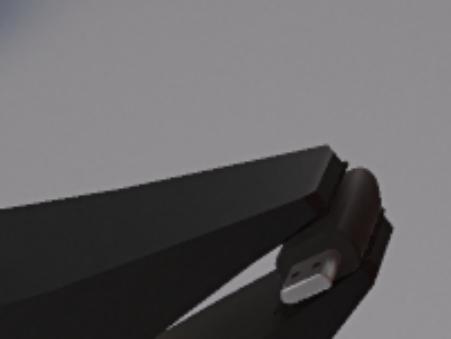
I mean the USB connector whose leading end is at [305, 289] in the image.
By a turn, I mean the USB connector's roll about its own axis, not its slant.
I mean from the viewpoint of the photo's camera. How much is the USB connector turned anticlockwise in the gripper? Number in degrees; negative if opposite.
-7
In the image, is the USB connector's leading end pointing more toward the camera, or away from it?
toward
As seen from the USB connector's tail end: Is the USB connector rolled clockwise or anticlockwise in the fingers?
anticlockwise
